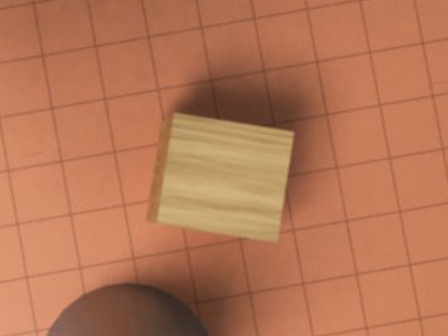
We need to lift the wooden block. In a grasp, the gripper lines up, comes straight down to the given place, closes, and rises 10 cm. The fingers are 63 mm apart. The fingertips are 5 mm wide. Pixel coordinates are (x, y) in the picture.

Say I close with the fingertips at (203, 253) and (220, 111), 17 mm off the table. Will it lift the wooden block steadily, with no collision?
Yes.
